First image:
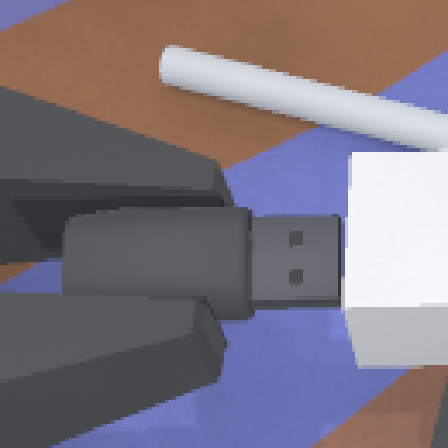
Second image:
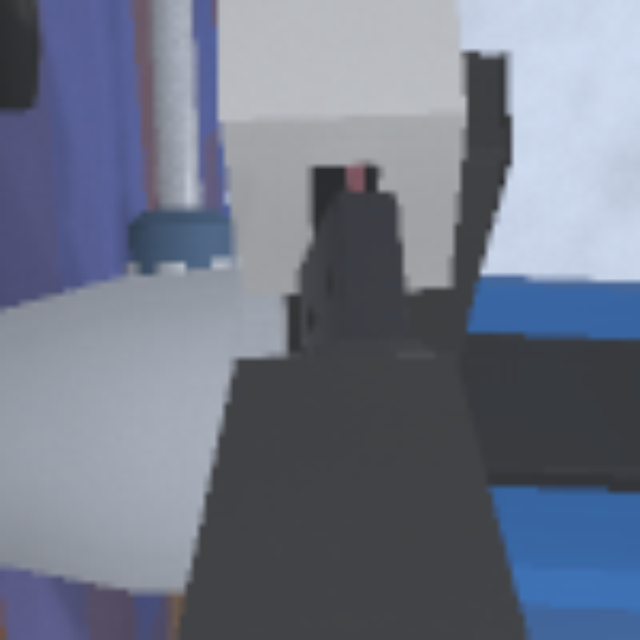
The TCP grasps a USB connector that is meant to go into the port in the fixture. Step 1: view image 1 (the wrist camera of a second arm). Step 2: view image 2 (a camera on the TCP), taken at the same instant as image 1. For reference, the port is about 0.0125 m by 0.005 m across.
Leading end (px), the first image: x=342, y=261
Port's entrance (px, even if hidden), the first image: x=354, y=260
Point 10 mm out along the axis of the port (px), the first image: x=279, y=262
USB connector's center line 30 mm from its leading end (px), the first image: x=113, y=267
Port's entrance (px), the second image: x=344, y=212
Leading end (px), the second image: x=345, y=232
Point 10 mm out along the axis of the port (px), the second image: x=349, y=332
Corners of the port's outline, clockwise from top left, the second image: x=308, y=166, x=379, y=163, x=378, y=254, x=313, y=256
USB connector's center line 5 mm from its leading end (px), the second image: x=350, y=292
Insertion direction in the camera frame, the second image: [-0.03, -0.91, 0.42]
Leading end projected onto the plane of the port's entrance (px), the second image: x=344, y=212
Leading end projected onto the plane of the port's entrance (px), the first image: x=354, y=260

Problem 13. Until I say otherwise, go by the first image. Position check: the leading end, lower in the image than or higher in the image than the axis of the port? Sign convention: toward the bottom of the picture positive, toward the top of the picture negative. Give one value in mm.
0.0

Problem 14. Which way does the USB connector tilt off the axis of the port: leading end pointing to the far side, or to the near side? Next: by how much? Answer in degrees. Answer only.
Far side, 2 degrees

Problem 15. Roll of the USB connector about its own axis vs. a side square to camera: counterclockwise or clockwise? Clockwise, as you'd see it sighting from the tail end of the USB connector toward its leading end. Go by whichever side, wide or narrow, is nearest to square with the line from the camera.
Counterclockwise

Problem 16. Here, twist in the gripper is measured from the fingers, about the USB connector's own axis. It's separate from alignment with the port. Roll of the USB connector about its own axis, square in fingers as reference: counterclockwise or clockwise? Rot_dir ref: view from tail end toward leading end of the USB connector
Clockwise

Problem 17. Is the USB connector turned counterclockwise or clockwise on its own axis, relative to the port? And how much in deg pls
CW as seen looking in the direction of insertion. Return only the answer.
Clockwise, 16 degrees

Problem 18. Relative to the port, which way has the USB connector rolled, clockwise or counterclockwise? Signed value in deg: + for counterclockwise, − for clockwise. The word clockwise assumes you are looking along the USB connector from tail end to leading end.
-16

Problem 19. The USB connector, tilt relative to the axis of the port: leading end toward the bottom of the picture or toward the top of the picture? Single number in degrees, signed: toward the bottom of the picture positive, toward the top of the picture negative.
0
